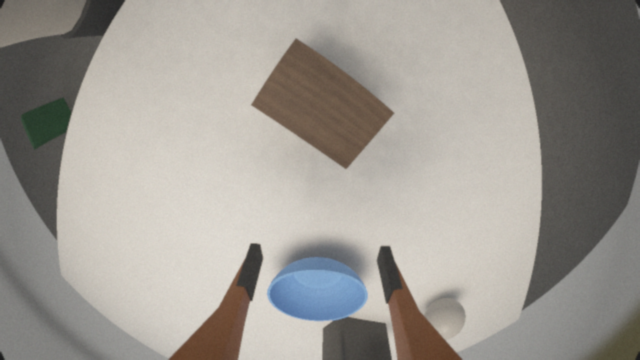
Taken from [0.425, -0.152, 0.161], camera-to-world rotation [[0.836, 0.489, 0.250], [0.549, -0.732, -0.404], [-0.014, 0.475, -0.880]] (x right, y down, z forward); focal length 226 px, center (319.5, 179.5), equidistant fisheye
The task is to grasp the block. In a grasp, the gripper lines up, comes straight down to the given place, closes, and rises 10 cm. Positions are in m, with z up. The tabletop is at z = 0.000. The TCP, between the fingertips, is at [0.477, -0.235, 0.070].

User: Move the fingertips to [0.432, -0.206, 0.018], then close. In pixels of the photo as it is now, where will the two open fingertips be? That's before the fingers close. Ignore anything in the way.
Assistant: [239, 143] and [339, 144]

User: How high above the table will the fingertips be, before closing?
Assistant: 0.018 m

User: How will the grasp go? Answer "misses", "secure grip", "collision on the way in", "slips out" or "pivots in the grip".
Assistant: collision on the way in

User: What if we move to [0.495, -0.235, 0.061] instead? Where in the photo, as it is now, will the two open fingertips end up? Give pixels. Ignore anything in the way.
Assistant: [290, 252] and [394, 252]

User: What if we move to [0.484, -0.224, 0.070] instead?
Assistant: [279, 245] and [397, 245]

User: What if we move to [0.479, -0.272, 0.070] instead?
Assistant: [244, 279] and [342, 285]

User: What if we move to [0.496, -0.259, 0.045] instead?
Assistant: [277, 255] and [368, 256]
